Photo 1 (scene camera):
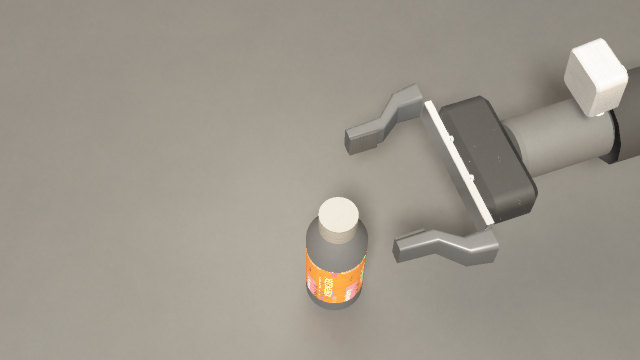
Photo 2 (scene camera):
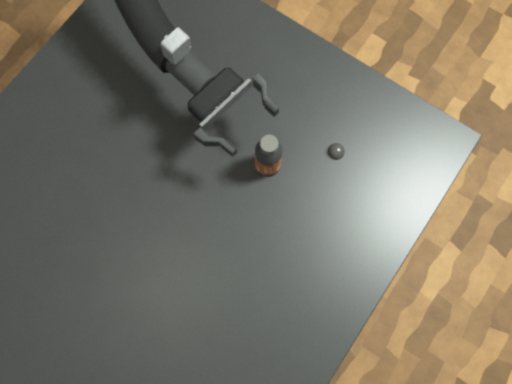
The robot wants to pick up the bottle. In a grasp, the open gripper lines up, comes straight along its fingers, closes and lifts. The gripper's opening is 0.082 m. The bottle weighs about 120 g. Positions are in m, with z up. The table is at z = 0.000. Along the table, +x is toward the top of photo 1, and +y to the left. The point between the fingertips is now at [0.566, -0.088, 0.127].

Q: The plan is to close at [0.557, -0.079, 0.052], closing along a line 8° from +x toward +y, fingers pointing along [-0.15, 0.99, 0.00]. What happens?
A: It slips out as the fingers close.
